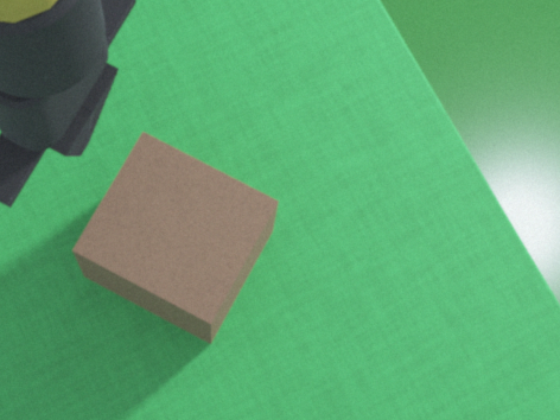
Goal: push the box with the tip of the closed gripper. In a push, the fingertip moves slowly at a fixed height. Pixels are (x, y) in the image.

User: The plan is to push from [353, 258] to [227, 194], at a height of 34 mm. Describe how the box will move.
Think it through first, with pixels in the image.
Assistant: In the image, it goes mostly left.
The center of mass is at [177, 240].
The push's line passes above the center of mass.
Pushing left, above the center of mass, turns it counterclockwise.
Answer: It slides, and turns counterclockwise by about 25° (seen from above).
